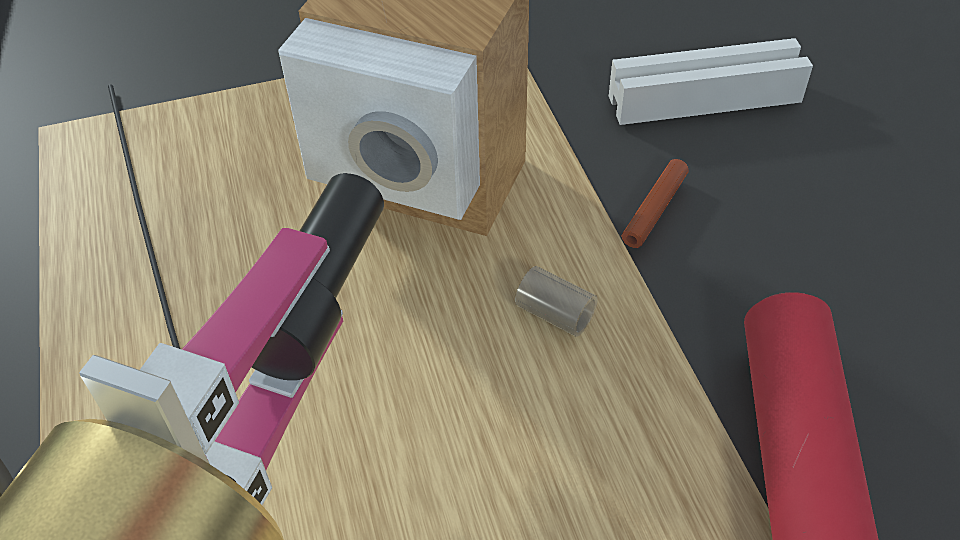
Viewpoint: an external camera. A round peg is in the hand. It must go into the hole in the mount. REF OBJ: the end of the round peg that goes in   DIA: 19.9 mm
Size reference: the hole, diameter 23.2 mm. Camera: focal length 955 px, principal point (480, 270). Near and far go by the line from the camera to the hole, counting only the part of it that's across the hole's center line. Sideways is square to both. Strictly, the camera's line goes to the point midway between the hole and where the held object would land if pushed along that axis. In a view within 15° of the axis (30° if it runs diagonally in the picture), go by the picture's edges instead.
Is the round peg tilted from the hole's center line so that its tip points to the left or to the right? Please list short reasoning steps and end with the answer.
Tip at (357, 193)
50 mm back along its center line: (294, 305)
If it were straight, that would be at (284, 304)
The difference has a component of 8.6 px to the right
At about 3.38 px/mm, that's 8.6 / 3.38 = 2.5 mm
Its tail end leans asin(2.5 / 50) = 3° that way, so its tip points to the left
Answer: left

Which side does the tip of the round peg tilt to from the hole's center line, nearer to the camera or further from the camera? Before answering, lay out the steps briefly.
Tip at (357, 193)
50 mm back along its center line: (294, 305)
If it were straight, that would be at (284, 304)
The difference has a component of 3.7 px nearer to the camera
At about 1.66 px/mm, that's 3.7 / 1.66 = 2.2 mm
Its tail end leans asin(2.2 / 50) = 3° that way, so its tip points further from the camera
Answer: further

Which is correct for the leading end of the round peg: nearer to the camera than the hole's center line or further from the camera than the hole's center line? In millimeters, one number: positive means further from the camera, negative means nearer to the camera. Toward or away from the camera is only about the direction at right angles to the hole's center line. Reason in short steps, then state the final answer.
Tip at (357, 193), hole at (389, 157)
Gap along the axis ≈ 21.1 mm
Pushed straight in, it lands at (384, 152)
Its miss has a component of 1.1 px nearer to the camera
Scale that way ≈ 1.87 px/mm
Offset = 1.1 / 1.87 = 0.6 mm
Answer: -0.6
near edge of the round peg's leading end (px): (366, 179)
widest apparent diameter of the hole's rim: 67 px
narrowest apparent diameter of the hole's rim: 43 px
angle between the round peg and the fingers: 4°
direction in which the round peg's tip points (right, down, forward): [0.30, -0.72, 0.63]
